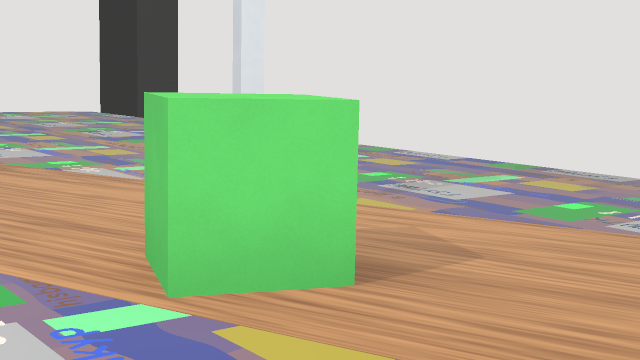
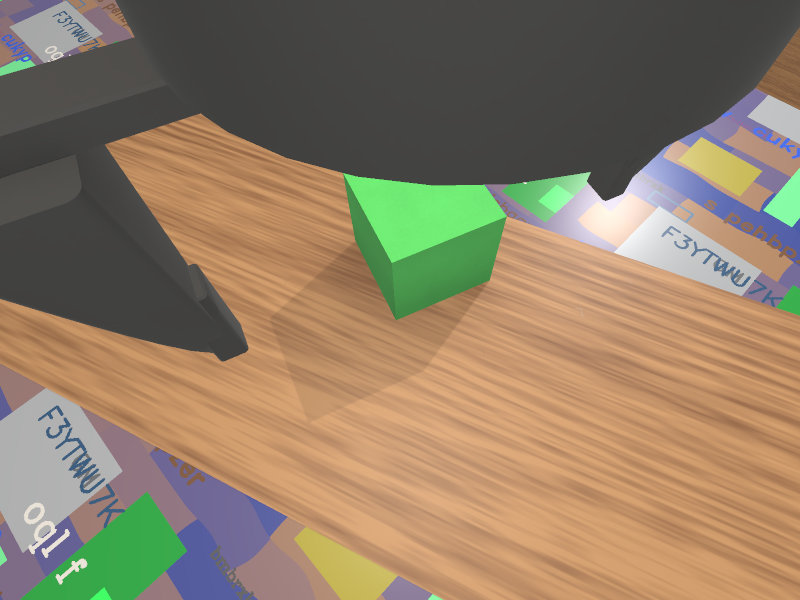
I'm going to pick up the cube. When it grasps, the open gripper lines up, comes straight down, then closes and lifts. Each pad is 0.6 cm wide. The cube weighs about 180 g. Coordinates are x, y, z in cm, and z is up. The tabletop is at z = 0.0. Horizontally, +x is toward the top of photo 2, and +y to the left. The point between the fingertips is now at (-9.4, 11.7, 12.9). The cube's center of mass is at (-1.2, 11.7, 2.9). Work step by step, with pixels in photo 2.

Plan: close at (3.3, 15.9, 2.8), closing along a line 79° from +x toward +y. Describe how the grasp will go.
Open fingertips: (259, 157) and (436, 181)
Their height above the table: 2.8 cm
Way in: a finger hits the cube at (441, 137).
Answer: A finger hits the cube on the way in.
